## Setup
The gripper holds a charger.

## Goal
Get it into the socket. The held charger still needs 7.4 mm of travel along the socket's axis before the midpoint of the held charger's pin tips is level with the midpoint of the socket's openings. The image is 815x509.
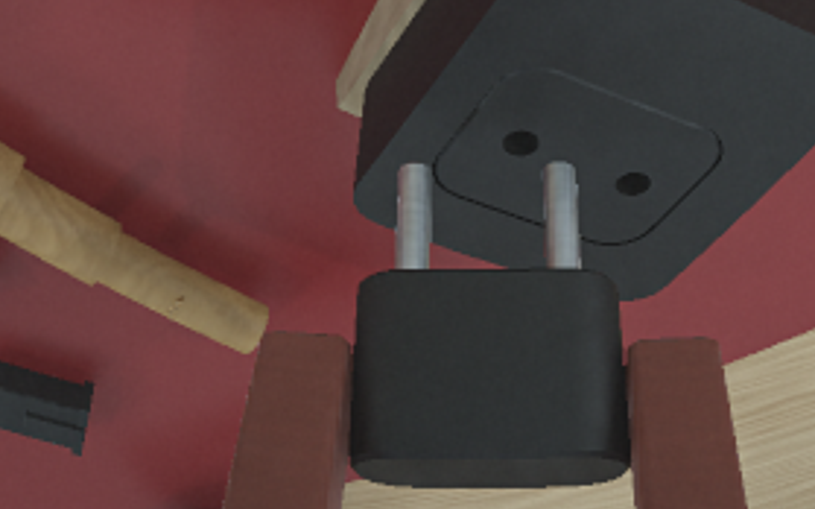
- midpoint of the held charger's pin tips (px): [487, 168]
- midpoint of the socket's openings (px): [578, 164]
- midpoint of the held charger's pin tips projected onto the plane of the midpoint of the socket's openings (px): [486, 129]
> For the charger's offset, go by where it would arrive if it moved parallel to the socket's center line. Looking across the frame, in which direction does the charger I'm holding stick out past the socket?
To the left.
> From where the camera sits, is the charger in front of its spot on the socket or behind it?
in front
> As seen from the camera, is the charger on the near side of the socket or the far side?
near
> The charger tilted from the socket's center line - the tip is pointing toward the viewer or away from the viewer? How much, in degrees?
12.3° toward
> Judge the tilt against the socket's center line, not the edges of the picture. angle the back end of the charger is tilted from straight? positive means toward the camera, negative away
-12.3°
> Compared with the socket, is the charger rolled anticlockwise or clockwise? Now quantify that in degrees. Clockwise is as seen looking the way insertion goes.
31.2° anticlockwise
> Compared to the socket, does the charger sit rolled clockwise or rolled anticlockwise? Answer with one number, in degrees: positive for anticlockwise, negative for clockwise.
31.2
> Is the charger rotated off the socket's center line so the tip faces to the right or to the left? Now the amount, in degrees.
1.2° right
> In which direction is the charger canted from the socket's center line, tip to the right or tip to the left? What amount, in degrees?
1.2° right
